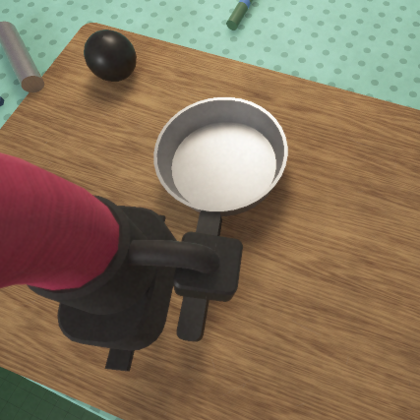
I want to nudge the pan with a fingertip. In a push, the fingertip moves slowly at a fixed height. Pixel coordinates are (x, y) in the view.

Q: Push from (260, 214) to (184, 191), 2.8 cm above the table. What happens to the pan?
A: It slides, and turns clockwise by about 35° (seen from above).
